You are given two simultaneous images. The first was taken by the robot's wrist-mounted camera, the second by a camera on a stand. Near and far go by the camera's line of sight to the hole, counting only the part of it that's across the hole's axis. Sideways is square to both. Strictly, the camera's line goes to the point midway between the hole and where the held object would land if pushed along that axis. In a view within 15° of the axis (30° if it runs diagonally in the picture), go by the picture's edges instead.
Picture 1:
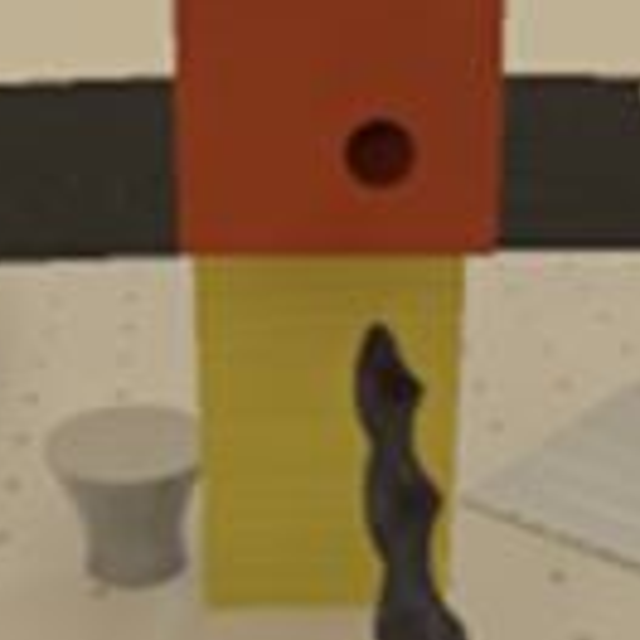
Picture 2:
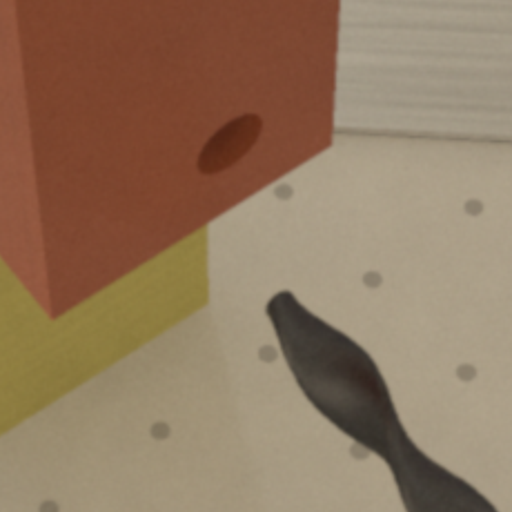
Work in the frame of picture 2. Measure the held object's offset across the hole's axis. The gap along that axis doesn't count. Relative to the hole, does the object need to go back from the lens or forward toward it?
Forward toward the lens, 25.0 mm.

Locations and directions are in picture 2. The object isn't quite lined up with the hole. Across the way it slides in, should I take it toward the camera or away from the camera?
toward

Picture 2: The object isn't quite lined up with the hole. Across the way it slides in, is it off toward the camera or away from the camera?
away

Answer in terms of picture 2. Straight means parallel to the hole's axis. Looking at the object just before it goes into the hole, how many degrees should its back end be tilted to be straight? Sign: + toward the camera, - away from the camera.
+6°

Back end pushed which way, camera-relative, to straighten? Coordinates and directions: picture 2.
Toward the camera.

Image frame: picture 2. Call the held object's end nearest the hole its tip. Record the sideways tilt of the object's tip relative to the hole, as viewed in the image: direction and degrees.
Right, 3°
